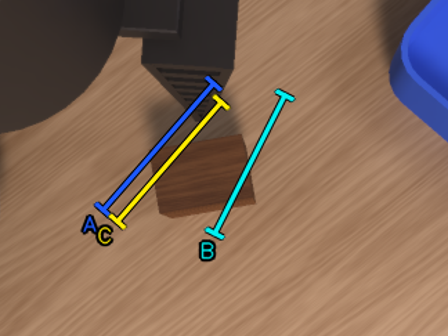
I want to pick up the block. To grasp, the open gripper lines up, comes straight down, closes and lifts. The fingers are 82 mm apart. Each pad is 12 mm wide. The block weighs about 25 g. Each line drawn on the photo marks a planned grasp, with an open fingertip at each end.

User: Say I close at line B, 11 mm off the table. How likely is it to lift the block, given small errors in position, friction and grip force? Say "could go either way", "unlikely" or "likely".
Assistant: unlikely
